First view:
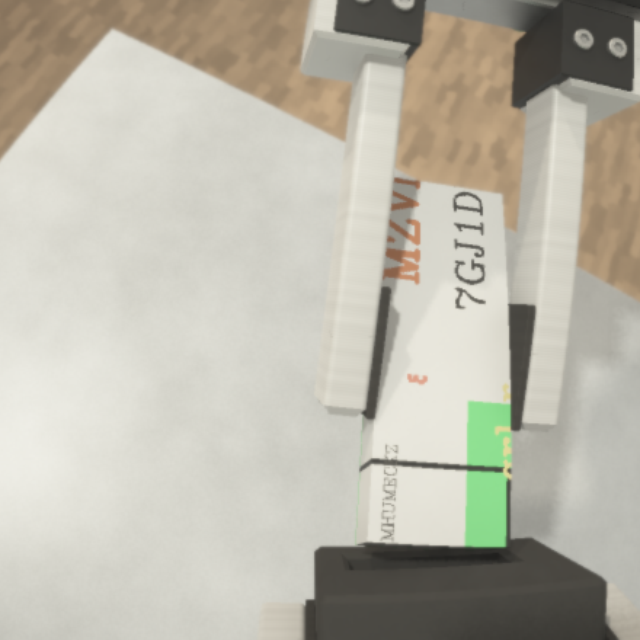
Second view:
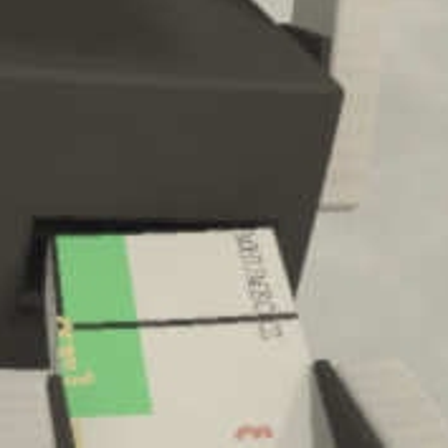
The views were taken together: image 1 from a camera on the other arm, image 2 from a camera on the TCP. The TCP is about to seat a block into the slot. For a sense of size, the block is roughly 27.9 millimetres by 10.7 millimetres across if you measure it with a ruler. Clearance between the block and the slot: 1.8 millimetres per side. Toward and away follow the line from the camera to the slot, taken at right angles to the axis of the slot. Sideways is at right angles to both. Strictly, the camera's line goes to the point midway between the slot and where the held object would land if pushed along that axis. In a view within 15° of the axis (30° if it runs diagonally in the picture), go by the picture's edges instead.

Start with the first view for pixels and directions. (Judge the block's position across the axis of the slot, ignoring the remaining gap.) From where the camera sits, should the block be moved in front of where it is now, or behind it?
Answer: behind
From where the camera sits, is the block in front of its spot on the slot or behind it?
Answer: in front
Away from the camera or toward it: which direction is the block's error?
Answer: Toward the camera.
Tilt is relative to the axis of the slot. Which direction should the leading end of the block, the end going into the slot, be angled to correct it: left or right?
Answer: right
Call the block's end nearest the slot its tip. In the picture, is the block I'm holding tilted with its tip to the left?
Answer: Yes
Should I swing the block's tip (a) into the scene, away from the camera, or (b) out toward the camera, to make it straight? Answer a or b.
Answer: a
